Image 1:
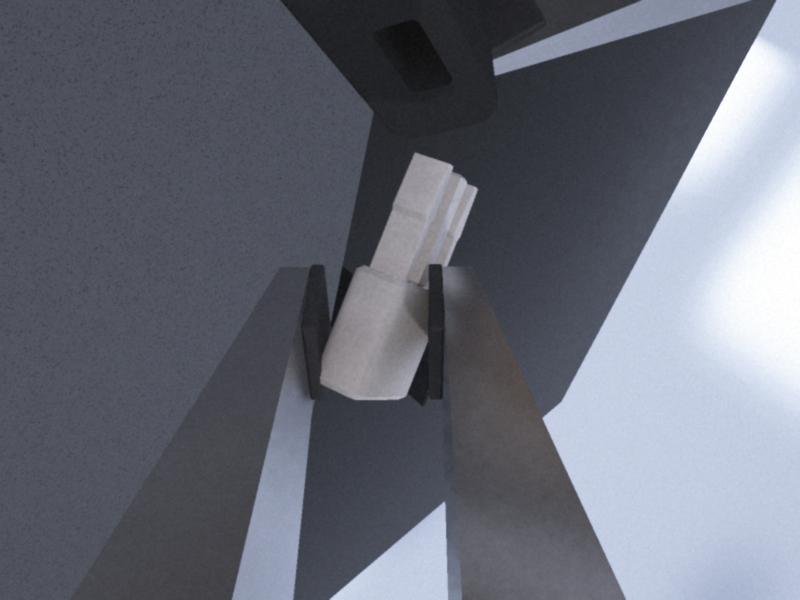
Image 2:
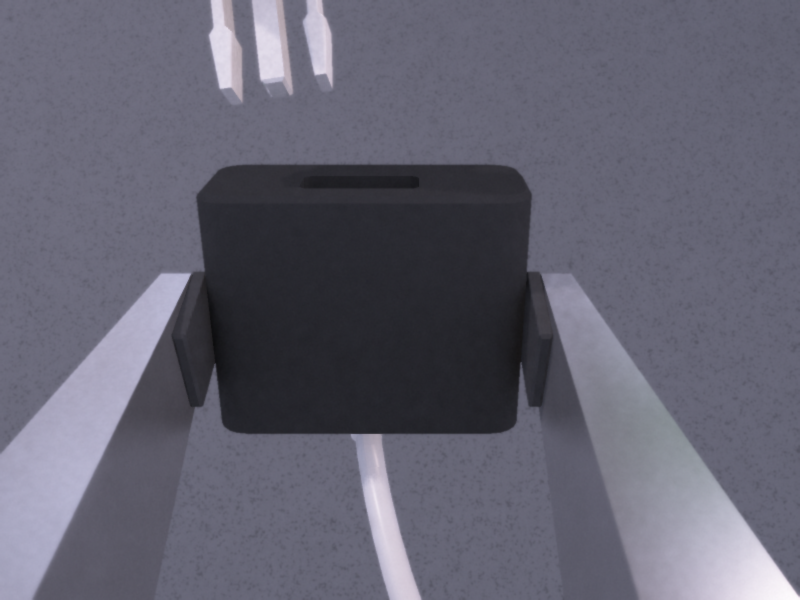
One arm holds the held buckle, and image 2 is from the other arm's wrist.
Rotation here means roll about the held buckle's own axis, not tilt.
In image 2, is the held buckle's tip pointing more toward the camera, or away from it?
Toward
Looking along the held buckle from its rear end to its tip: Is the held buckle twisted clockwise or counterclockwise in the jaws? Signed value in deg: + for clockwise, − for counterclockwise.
-22
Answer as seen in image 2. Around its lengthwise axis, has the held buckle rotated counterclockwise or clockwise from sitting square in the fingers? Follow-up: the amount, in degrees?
22° clockwise
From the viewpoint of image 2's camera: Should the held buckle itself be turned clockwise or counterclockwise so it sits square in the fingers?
Counterclockwise
